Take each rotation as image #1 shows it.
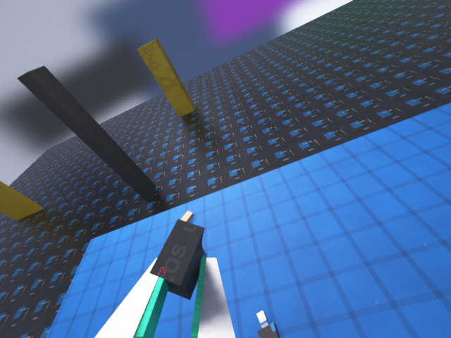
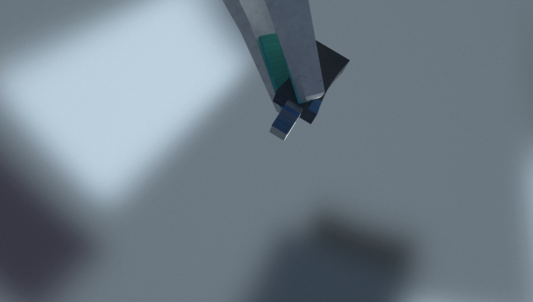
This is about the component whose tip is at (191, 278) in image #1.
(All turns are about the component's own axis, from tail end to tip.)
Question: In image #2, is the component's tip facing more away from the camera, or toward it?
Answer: toward
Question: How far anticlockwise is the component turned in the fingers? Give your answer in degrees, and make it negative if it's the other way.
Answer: -19.0
